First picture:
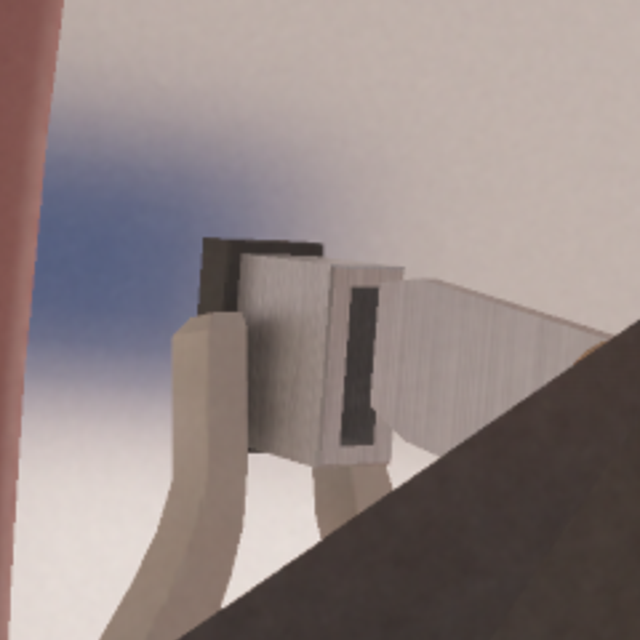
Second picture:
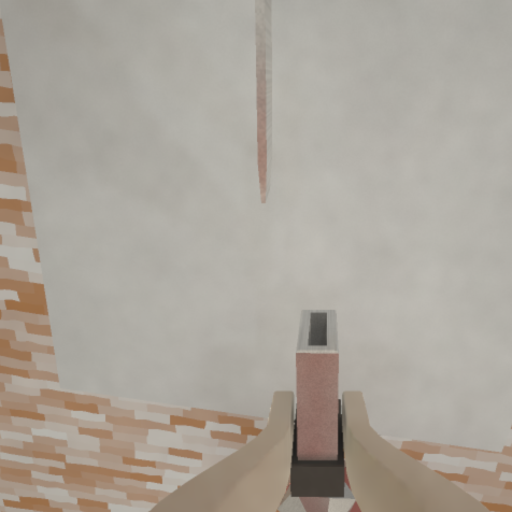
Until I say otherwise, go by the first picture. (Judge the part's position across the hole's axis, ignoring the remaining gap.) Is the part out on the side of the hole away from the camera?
No
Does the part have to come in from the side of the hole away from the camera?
No
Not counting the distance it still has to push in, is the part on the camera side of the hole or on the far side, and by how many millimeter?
On the camera side, 11.4 mm.
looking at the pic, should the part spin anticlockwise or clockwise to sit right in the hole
clockwise
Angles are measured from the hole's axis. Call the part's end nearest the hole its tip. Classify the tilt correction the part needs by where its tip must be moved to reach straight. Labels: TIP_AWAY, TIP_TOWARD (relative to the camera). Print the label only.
TIP_AWAY
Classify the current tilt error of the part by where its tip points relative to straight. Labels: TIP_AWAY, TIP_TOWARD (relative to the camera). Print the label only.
TIP_TOWARD
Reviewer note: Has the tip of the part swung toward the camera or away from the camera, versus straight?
The tip has swung 3° toward the camera.
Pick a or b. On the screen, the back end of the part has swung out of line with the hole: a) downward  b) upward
a
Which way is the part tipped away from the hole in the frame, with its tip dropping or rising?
rising
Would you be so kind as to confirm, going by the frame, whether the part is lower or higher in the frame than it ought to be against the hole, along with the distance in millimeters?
Higher, 2.4 mm
